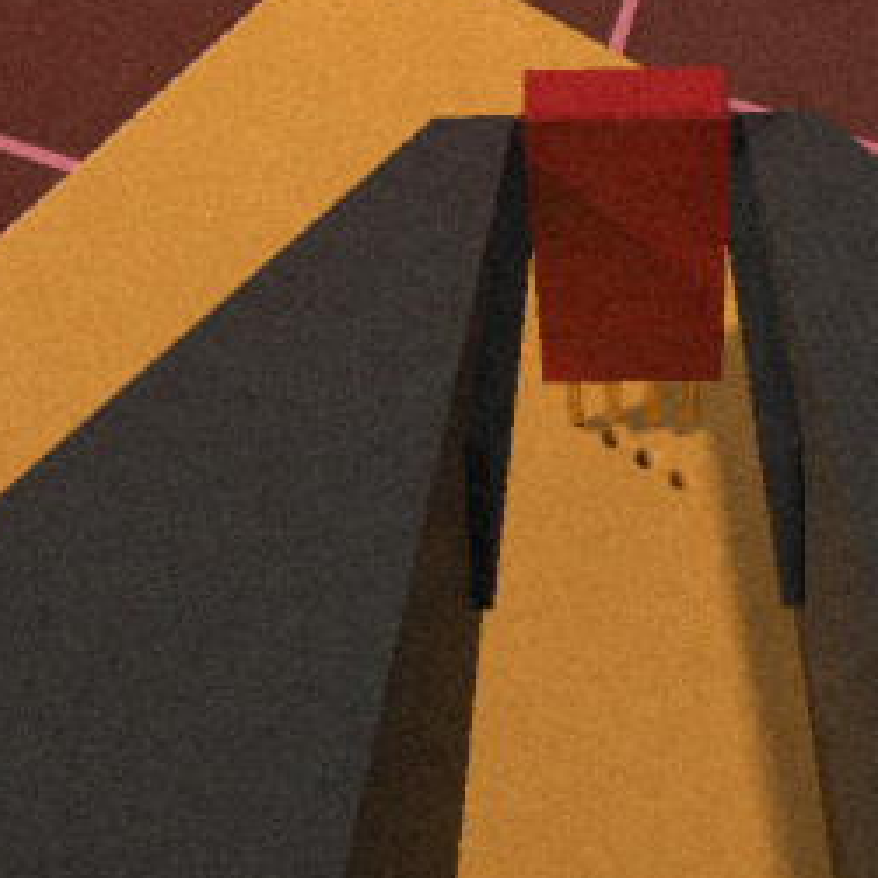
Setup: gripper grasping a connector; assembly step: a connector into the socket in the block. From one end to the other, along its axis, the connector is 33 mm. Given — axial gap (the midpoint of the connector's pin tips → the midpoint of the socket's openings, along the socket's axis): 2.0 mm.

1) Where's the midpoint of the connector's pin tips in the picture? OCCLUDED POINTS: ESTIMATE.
[633, 417]
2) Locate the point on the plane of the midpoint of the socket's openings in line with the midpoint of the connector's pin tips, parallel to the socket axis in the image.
[627, 435]
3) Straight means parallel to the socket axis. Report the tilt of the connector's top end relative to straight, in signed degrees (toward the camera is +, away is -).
+7.9°
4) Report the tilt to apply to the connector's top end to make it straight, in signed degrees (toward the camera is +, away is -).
-7.9°
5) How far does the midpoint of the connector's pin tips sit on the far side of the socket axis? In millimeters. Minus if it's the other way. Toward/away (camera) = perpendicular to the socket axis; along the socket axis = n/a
0.8
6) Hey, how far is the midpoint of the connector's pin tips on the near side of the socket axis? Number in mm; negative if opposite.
-0.8
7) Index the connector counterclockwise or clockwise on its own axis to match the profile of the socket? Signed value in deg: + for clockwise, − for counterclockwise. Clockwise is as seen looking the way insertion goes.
29.4
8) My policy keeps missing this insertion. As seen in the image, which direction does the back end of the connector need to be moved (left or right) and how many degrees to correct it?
Right, 10.4 degrees
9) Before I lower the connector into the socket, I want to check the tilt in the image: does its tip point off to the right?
Yes
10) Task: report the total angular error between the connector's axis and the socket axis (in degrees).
13.0
